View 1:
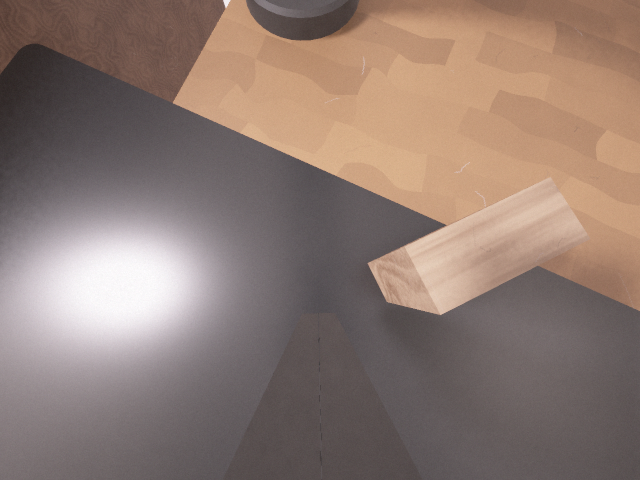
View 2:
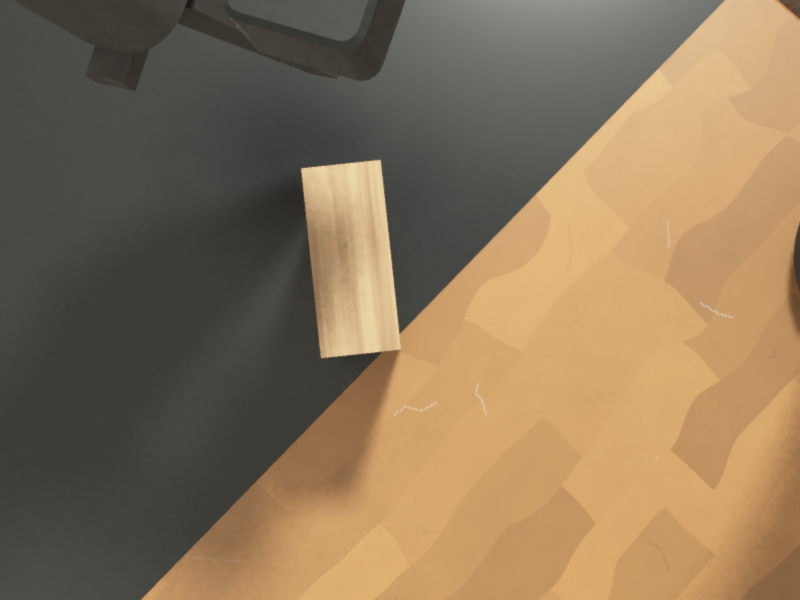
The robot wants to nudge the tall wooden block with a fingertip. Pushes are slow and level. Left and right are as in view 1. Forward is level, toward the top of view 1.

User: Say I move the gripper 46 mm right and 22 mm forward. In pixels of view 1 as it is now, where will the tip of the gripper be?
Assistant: [423, 272]

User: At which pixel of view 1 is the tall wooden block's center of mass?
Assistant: [449, 254]

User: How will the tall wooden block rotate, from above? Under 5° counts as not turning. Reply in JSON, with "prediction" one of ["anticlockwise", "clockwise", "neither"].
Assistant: {"prediction": "neither"}

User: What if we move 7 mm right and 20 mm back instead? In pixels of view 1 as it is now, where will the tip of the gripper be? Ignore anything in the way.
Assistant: [336, 374]

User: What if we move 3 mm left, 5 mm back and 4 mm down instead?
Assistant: [312, 332]
